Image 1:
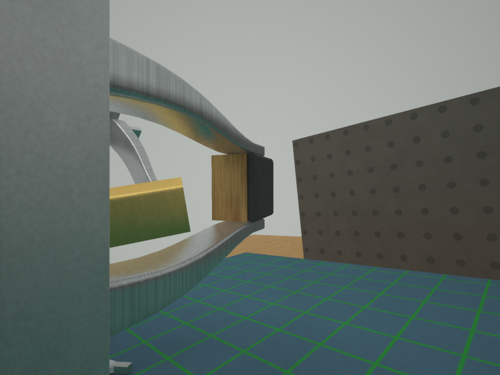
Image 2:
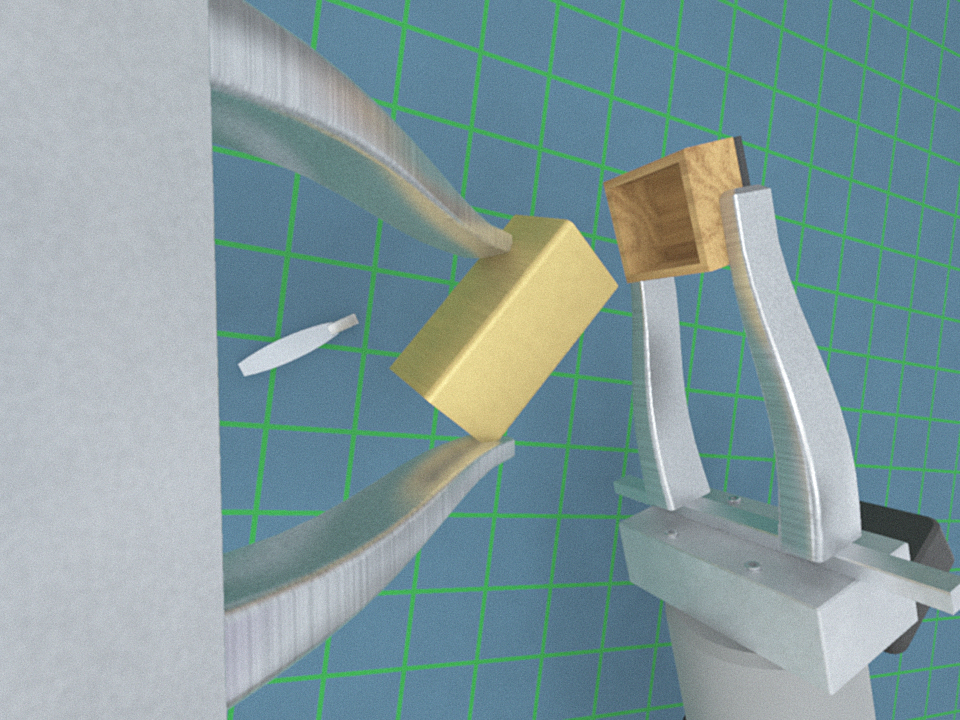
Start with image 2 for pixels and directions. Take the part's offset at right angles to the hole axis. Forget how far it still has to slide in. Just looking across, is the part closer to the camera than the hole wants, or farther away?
farther away
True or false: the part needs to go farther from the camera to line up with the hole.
False
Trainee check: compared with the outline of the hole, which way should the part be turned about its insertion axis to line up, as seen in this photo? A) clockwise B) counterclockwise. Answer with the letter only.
B
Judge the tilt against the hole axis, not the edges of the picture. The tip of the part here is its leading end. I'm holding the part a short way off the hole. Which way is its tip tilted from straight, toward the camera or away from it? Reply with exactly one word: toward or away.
toward
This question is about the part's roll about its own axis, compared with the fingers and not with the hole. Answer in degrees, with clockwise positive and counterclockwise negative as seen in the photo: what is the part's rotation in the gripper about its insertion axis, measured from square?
+24°
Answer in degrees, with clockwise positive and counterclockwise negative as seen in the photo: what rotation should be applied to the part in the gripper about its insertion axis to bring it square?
-24°
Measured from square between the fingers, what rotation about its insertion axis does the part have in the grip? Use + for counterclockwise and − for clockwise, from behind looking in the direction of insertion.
-24°
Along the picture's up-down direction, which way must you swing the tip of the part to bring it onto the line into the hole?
Downward
